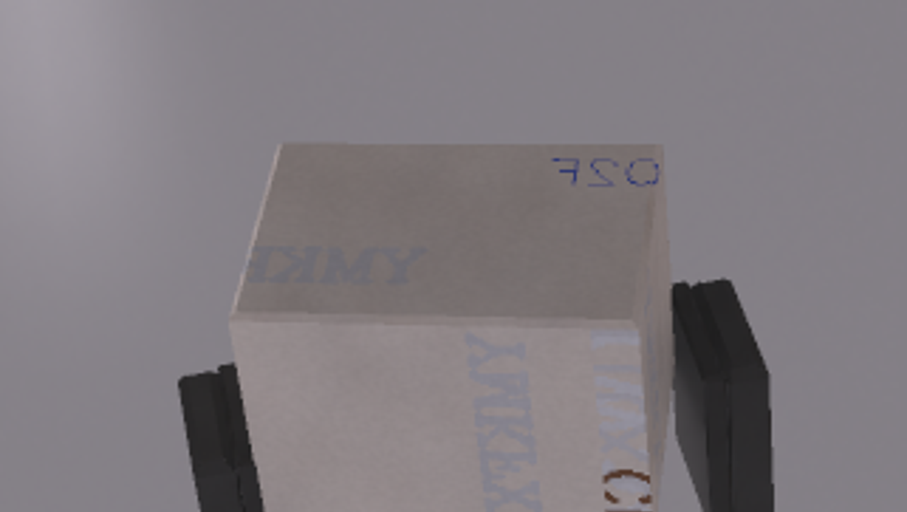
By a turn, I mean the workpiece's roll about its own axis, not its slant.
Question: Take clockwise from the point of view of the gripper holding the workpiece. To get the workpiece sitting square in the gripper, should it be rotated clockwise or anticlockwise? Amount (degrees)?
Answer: 18° clockwise
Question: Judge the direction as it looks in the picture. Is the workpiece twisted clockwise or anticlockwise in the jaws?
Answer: Clockwise
